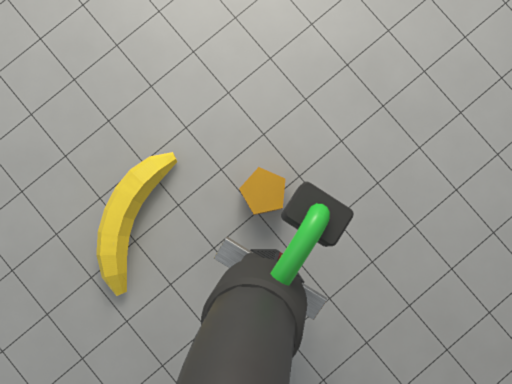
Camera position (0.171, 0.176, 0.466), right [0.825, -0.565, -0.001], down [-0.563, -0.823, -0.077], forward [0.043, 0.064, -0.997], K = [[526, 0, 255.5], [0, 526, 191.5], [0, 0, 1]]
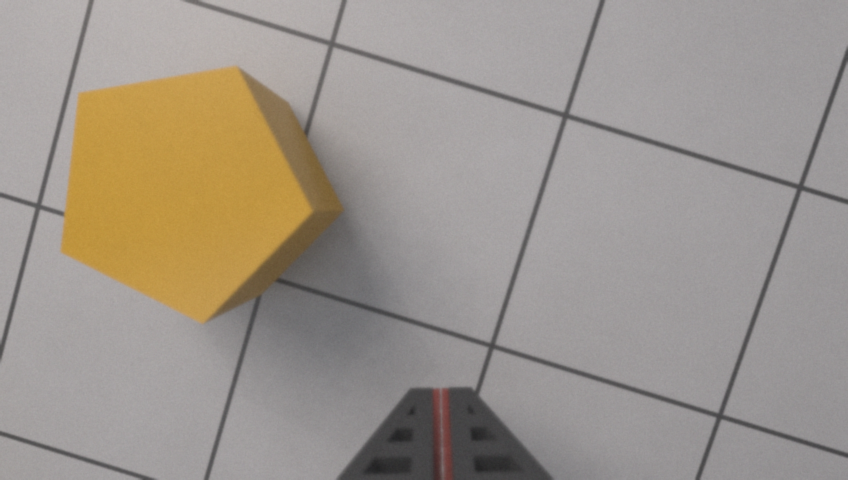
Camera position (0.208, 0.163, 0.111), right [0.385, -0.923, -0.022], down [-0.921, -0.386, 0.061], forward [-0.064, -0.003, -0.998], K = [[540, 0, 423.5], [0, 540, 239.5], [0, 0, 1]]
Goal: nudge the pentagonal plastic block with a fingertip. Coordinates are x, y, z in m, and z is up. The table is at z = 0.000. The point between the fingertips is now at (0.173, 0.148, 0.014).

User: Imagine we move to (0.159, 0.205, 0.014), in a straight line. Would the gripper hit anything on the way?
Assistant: No
